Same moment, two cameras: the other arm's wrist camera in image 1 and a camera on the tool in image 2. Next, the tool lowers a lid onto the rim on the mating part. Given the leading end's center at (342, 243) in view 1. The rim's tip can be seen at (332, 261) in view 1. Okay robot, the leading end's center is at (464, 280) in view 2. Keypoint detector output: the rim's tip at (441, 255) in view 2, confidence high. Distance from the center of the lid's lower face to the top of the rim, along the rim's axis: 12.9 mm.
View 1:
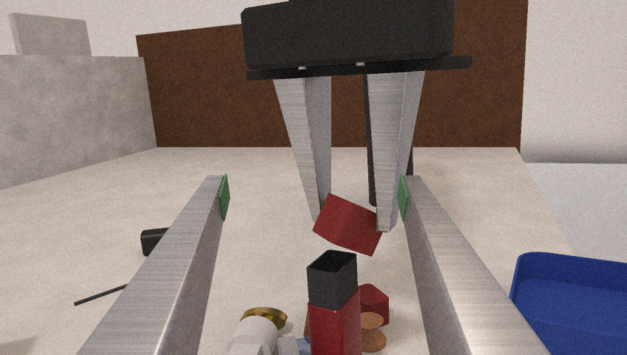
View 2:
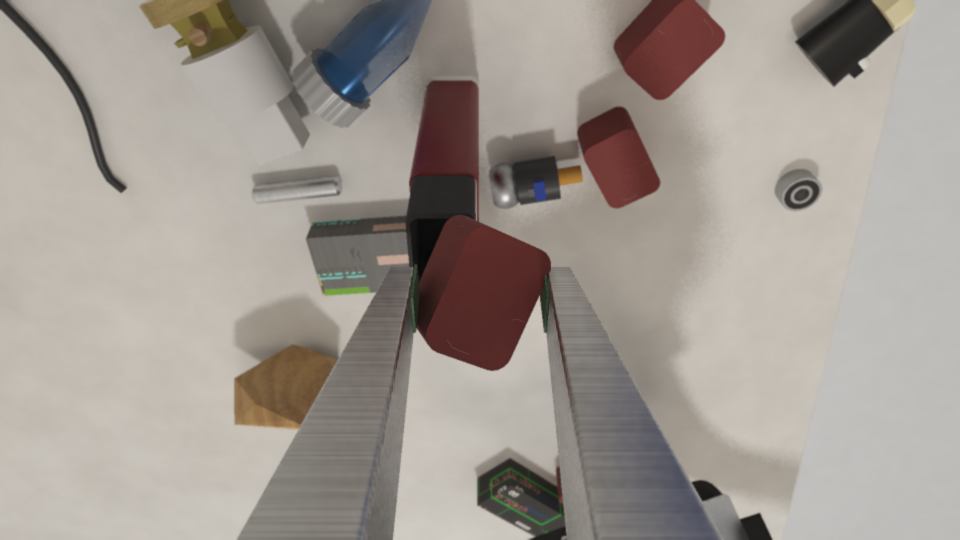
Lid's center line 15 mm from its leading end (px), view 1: (352, 221)
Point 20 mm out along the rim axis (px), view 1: (330, 231)
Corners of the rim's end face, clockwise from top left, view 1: (304, 268), (328, 248), (358, 253), (336, 275)
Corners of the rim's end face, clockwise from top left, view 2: (404, 213), (475, 213), (475, 293), (411, 293)
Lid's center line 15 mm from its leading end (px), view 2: (478, 291)
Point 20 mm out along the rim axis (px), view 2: (438, 295)
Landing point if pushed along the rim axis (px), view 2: (465, 255)
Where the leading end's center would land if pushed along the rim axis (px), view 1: (343, 262)
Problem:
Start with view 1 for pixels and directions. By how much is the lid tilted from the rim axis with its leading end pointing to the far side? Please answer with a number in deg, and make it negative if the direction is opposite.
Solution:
-15
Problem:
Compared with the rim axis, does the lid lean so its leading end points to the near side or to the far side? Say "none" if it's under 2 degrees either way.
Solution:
Near side
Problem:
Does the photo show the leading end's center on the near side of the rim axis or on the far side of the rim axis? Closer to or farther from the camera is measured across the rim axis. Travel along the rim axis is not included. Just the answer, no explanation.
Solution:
Near side
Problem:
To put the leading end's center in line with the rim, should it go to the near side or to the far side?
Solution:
Far side
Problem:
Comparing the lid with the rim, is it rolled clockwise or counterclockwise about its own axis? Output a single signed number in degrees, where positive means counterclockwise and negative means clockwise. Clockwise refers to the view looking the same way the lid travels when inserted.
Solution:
-29
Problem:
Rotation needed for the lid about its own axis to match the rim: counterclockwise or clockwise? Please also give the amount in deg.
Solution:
29 degrees counterclockwise
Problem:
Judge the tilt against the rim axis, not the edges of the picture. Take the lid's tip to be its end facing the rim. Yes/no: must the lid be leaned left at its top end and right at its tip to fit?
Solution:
yes
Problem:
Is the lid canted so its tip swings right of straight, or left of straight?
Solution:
Left
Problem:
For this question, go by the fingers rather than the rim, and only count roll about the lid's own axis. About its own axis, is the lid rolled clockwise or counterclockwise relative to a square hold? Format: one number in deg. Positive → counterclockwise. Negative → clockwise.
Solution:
-25
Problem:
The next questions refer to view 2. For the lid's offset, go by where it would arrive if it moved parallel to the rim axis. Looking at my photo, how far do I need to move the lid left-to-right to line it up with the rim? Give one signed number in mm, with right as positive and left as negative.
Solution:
-7.5 mm
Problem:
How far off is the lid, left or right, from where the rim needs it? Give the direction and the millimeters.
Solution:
7.5 mm right
